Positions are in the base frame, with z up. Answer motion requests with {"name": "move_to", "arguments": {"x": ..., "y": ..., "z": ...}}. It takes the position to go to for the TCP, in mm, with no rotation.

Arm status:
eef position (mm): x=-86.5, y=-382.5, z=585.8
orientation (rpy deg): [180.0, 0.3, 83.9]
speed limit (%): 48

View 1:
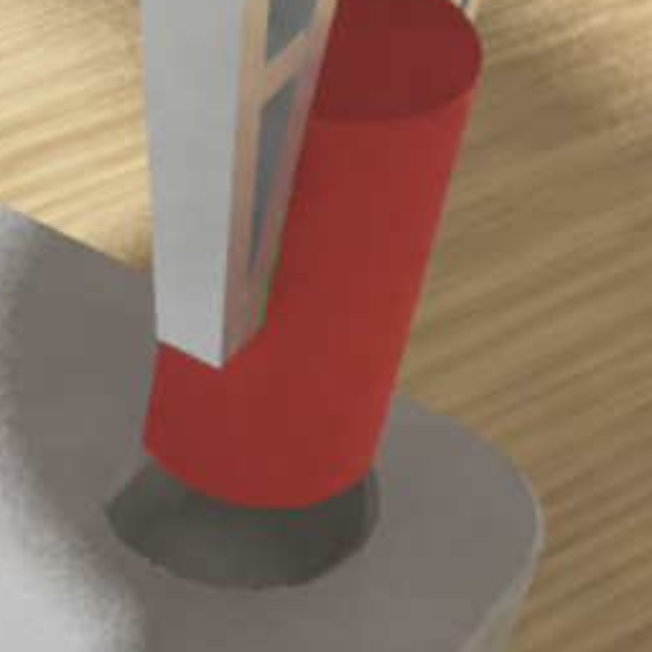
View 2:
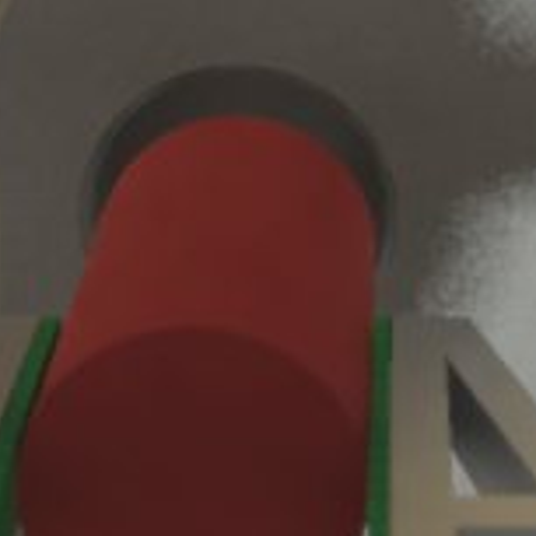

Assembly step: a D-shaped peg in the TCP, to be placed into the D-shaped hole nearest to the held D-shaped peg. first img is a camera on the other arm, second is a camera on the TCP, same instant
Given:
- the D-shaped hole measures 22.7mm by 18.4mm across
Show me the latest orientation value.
[180.0, 0.3, 83.9]
